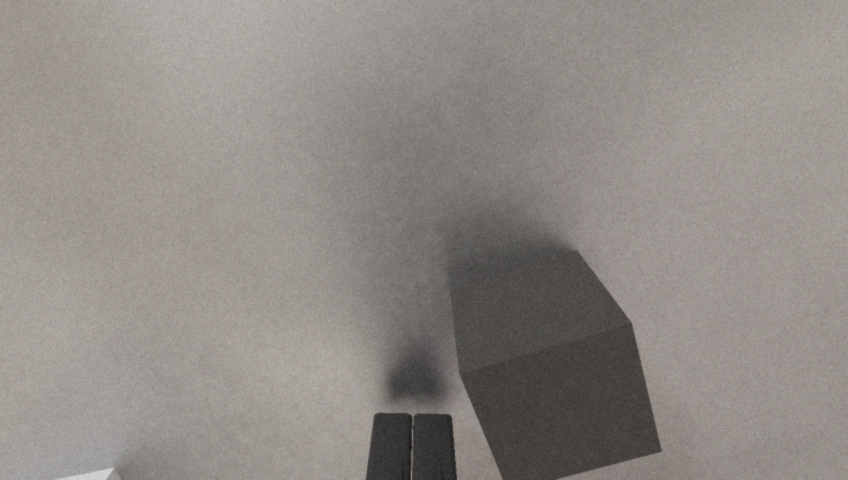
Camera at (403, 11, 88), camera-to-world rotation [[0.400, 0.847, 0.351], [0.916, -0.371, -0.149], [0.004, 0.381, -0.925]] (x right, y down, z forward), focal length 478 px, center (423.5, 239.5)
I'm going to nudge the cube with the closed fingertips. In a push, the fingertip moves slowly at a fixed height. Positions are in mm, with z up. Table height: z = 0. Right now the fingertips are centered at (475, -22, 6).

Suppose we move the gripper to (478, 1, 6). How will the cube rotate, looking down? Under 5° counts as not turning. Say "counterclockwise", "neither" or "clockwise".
counterclockwise
